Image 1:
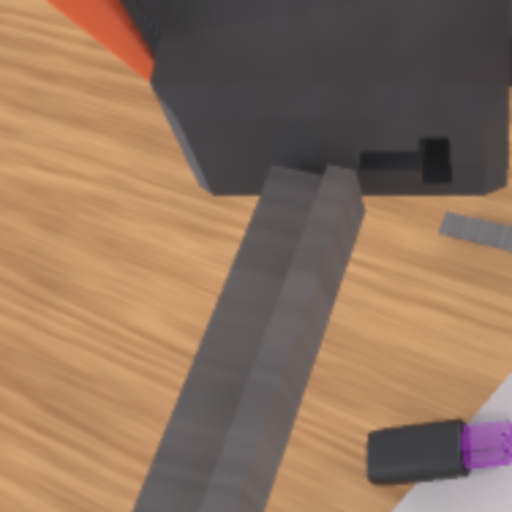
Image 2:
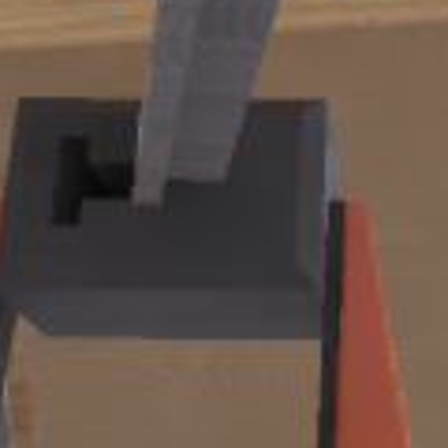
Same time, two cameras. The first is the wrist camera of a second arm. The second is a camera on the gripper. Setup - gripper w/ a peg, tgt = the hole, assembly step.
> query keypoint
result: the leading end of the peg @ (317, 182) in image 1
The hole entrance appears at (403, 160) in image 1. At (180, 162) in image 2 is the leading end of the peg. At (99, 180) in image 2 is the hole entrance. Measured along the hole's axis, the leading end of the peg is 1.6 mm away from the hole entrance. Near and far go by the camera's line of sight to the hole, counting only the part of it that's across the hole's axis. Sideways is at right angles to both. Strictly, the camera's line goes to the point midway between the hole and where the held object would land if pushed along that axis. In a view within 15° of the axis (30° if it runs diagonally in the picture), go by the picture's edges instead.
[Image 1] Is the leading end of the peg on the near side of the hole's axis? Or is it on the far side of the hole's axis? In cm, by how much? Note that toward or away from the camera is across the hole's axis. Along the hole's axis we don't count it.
0.23 cm to the far side
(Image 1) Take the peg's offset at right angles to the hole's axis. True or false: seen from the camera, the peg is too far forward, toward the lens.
False
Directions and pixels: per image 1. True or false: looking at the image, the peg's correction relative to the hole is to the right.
True
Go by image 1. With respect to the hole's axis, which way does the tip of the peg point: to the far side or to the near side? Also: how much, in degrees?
3° to the near side
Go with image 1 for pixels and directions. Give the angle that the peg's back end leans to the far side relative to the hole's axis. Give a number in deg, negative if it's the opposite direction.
3
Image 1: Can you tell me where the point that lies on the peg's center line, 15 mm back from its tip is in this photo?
(258, 340)
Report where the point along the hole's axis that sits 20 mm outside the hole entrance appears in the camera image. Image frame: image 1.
(391, 381)
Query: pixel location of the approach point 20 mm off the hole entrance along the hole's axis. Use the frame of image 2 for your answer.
(46, 105)
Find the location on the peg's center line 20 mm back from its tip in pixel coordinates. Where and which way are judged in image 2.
(198, 83)
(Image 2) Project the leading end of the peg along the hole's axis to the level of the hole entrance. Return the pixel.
(183, 168)
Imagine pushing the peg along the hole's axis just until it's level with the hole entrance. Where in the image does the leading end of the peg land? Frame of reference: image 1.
(319, 167)
